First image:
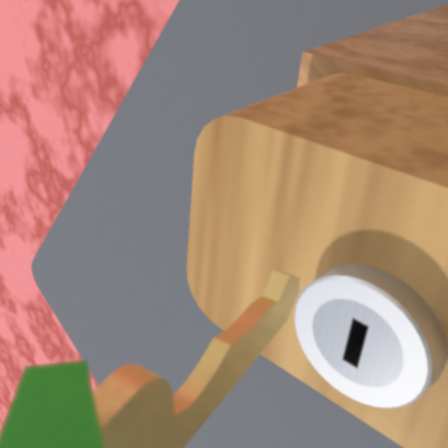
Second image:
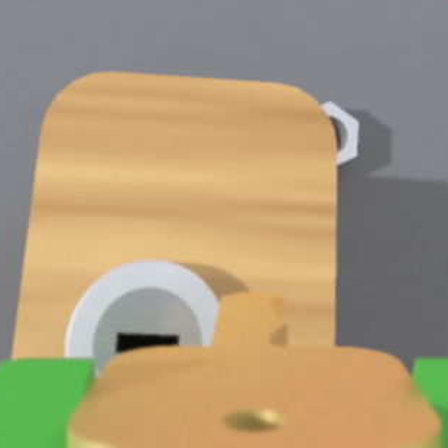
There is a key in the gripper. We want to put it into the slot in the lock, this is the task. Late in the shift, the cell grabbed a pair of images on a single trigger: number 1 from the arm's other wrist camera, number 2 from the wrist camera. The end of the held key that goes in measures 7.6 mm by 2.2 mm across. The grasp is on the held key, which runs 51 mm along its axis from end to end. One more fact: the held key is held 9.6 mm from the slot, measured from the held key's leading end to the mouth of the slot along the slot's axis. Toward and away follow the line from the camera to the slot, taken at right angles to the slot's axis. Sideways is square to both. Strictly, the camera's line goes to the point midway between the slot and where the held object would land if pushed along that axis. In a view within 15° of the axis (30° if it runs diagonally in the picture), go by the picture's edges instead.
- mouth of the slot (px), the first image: [355, 343]
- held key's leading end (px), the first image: [291, 281]
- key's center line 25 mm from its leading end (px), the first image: [181, 410]
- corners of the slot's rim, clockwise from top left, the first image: [352, 317], [369, 326], [357, 368], [342, 359]
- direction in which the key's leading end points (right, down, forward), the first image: [0.66, -0.48, 0.58]
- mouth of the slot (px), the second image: [147, 344]
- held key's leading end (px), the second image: [254, 301]
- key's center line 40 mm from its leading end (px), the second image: [254, 413]
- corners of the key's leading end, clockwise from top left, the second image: [244, 291], [264, 291], [264, 310], [244, 310]
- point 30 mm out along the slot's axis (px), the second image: [142, 369]
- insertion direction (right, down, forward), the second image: [-0.11, 0.31, 0.94]
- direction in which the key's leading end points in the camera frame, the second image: [0.00, 0.15, 0.99]
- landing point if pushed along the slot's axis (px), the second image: [246, 299]
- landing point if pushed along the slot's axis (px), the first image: [333, 254]
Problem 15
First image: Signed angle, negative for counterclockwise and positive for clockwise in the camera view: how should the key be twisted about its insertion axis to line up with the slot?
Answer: 3°
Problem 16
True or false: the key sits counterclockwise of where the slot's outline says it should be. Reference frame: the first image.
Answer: True.
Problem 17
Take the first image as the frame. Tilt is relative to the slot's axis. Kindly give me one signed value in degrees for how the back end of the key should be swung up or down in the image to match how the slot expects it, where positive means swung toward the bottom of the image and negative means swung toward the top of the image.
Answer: -11°
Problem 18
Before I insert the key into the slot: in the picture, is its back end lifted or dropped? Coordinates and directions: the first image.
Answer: Dropped
